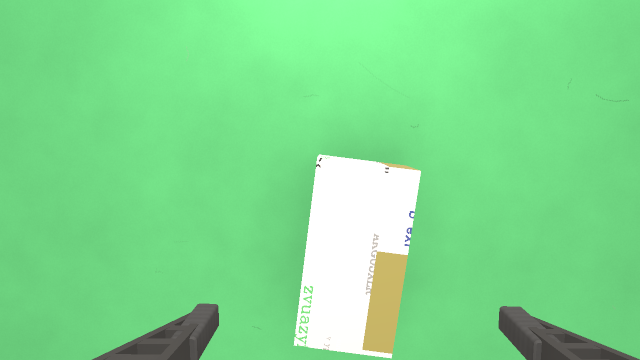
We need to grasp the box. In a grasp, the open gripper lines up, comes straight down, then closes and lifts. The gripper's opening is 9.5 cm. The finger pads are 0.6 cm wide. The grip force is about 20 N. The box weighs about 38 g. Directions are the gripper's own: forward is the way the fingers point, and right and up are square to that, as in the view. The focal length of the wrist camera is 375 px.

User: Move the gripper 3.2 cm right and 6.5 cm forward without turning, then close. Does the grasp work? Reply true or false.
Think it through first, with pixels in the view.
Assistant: Open fingertips: (317, 256) and (503, 257)
Their height above the table: 2.0 cm
Way in: a finger hits the box at (314, 273).
Answer: false
